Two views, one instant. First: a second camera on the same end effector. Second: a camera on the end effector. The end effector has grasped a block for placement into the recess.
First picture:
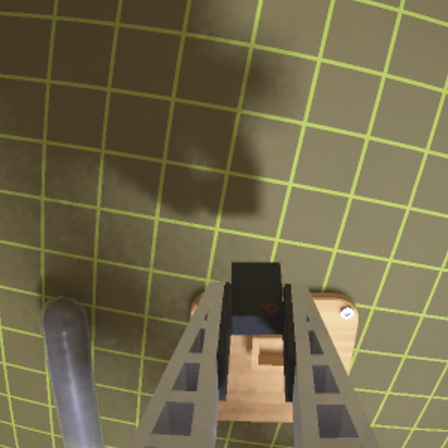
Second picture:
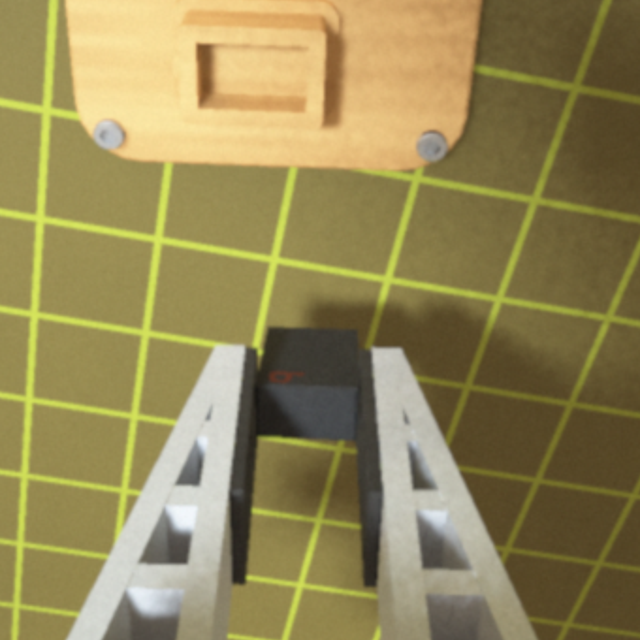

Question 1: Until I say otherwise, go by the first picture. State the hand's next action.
Tilt the block's tail end 13° nearer to the camera, pivoting on its tip. Move the block 7.9 mm to the right and 43.7 mm further from the camera. Then slide it straight in.

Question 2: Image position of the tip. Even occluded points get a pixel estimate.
(255, 271)

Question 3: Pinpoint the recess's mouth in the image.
(281, 355)

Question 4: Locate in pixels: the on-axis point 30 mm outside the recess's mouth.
(283, 412)

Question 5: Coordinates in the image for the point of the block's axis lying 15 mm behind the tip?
(256, 306)

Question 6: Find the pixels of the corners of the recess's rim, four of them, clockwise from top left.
(259, 343), (304, 344), (302, 366), (258, 365)

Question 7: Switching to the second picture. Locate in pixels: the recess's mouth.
(251, 78)

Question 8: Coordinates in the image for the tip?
(312, 351)

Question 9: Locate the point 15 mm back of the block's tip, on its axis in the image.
(308, 390)

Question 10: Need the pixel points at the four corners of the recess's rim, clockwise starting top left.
(195, 42), (308, 46), (305, 113), (197, 109)

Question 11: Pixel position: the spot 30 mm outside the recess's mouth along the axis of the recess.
(237, 166)

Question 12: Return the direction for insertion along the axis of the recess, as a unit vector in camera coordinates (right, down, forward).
[0.02, -0.53, 0.85]

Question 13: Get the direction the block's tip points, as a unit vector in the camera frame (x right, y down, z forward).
[0.05, -0.32, 0.95]

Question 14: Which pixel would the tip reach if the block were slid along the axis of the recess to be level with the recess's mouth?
(313, 312)

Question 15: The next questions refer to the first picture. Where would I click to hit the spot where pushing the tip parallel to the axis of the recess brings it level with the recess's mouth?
(256, 254)
